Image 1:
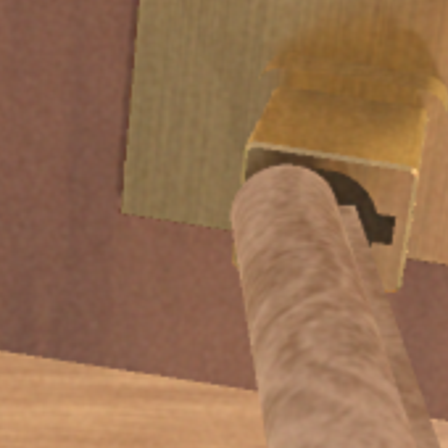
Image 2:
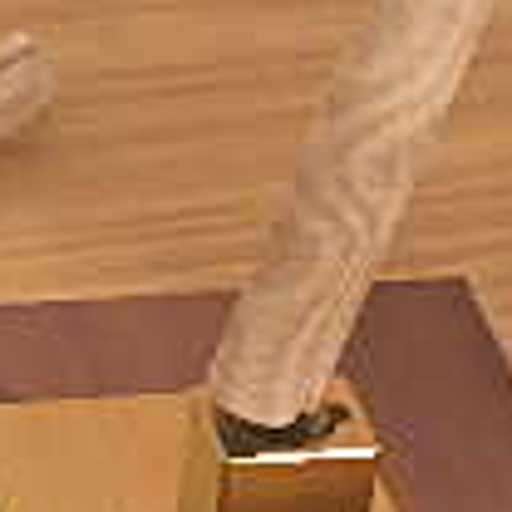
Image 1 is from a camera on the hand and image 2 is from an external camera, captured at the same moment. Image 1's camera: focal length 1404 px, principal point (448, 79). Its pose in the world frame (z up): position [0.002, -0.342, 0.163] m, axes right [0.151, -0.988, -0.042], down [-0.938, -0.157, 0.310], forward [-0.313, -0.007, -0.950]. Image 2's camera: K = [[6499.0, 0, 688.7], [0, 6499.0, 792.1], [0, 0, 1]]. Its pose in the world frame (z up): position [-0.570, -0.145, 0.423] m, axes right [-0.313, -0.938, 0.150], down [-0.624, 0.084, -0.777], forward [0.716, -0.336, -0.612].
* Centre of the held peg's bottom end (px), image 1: (284, 213)
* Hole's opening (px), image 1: (323, 219)
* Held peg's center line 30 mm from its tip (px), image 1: (324, 381)
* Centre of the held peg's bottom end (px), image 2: (251, 396)
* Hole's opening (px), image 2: (286, 416)
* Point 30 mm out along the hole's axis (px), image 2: (319, 172)
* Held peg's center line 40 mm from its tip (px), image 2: (391, 71)
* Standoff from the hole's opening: 2.2 mm
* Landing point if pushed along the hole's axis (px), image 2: (249, 413)
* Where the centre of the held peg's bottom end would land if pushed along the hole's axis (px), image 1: (287, 204)
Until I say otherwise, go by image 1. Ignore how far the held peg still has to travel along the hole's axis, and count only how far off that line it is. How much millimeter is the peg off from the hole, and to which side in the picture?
3.8 mm to the left
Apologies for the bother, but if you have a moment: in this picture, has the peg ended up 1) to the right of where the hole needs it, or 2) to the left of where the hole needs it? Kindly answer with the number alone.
2
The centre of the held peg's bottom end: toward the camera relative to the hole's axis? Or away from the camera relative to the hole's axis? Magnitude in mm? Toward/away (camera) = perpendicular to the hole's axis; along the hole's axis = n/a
Toward, 0.3 mm
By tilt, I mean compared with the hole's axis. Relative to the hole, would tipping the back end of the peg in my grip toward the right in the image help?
No
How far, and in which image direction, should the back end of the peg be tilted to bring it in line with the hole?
14° to the left
